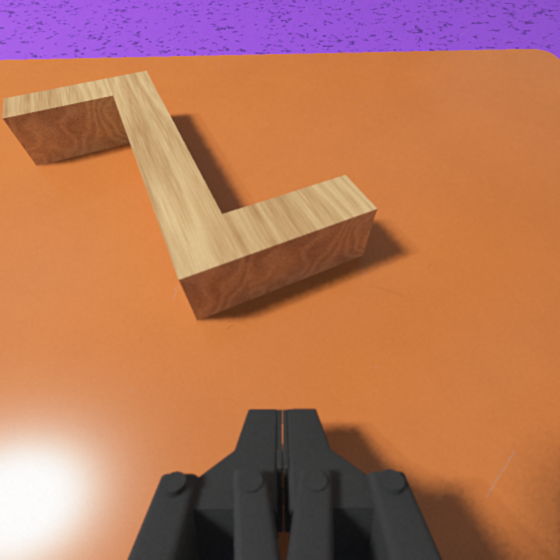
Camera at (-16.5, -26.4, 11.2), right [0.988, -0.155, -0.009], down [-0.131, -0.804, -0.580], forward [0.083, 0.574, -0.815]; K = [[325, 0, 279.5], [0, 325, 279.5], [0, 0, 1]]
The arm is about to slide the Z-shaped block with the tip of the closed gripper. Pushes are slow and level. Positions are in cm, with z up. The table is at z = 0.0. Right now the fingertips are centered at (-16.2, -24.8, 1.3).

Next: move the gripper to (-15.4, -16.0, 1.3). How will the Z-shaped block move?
It slides, and turns counterclockwise by about 10° (seen from above).

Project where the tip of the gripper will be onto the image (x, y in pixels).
(269, 216)

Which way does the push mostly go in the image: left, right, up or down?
up

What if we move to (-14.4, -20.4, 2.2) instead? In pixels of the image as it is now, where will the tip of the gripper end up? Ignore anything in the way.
(314, 283)
